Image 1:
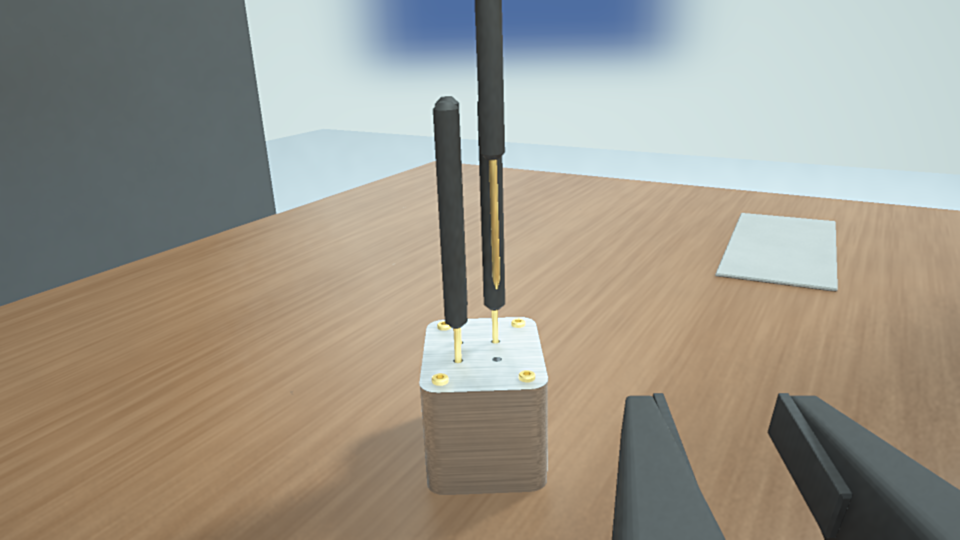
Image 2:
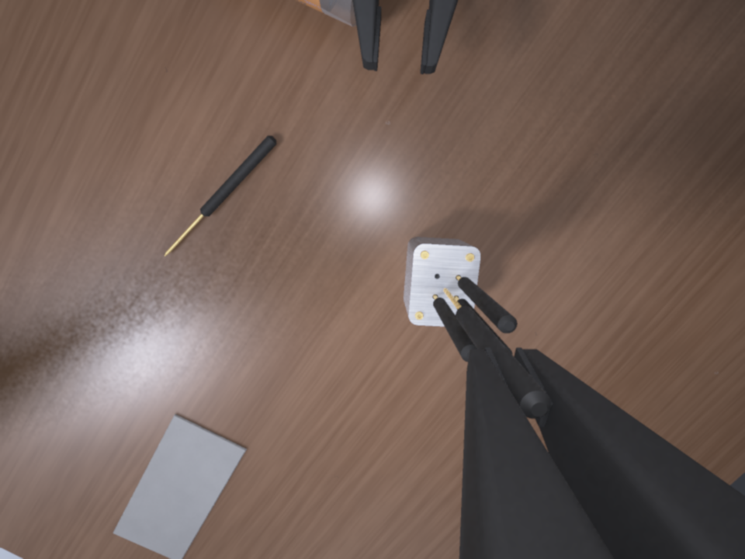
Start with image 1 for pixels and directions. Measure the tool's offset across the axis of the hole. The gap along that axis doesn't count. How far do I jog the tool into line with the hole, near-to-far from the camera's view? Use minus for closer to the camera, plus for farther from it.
-1.0 mm
